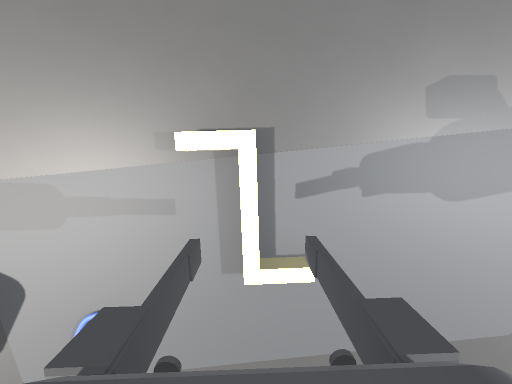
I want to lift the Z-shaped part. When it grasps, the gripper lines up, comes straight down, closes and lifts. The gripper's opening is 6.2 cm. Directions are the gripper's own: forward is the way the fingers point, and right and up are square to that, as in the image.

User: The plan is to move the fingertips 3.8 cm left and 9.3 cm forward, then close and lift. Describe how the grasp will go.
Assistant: A finger hits the Z-shaped part on the way in.

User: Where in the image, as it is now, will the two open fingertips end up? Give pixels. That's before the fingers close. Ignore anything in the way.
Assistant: [185, 210] and [245, 208]

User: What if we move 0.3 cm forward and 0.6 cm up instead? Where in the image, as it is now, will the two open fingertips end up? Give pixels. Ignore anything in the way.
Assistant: [201, 238] and [303, 236]

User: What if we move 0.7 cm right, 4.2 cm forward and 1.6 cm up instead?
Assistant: [221, 206] and [300, 204]

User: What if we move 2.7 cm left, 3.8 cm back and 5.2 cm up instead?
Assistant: [94, 166] and [262, 163]

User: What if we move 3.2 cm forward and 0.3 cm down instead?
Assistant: [211, 234] and [293, 232]

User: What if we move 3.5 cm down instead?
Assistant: [204, 302] and [303, 299]

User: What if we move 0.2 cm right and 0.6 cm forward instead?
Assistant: [206, 245] and [305, 242]

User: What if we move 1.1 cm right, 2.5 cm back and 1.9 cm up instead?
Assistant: [209, 236] and [343, 232]
